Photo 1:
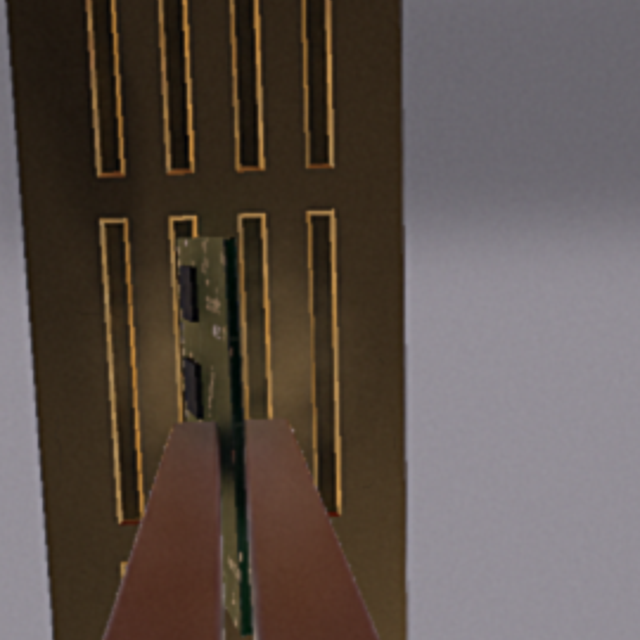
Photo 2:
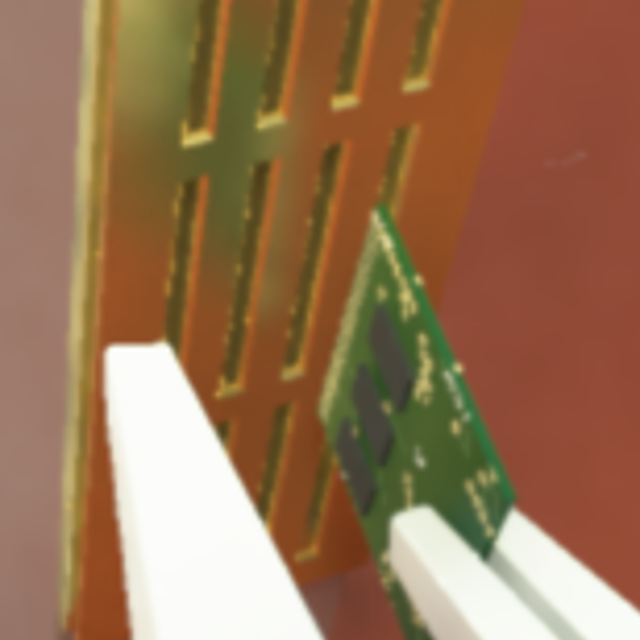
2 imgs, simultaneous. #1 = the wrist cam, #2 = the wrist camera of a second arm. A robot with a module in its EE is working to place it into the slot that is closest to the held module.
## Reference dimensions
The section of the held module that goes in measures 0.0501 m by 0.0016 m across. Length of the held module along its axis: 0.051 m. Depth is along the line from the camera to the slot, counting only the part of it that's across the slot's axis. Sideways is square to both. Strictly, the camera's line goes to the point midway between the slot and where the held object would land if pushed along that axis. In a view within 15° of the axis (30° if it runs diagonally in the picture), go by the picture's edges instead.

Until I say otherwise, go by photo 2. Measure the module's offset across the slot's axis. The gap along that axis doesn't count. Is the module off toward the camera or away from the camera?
toward the camera
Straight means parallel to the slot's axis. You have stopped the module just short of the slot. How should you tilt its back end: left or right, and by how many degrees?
Right, 9.3°
